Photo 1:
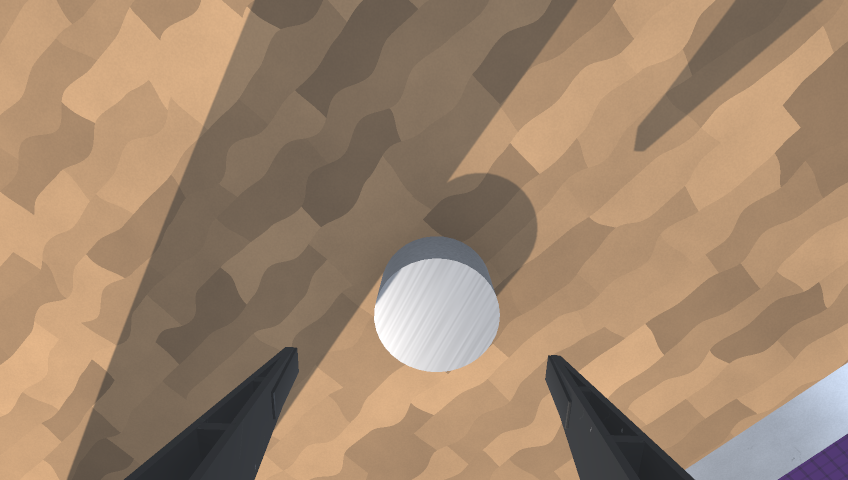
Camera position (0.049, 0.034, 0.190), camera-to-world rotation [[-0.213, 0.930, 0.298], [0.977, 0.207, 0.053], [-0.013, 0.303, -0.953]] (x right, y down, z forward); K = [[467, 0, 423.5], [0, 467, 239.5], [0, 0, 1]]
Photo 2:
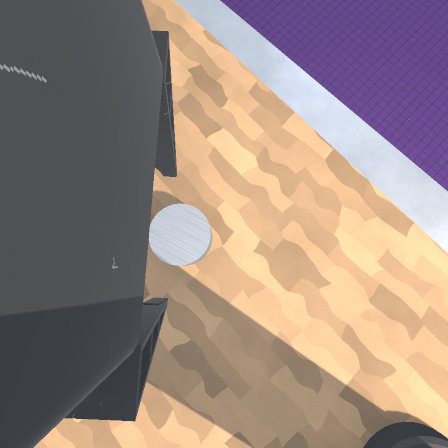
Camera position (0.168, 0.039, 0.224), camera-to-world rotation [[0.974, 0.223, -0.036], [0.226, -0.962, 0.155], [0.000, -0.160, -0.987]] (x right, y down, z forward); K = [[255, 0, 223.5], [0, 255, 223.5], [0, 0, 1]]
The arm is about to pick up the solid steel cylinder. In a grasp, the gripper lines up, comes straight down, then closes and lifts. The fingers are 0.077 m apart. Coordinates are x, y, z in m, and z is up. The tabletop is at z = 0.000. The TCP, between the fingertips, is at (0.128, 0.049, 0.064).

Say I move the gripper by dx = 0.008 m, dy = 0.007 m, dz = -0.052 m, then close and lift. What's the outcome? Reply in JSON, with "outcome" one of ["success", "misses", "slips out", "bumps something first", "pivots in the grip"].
{"outcome": "success"}
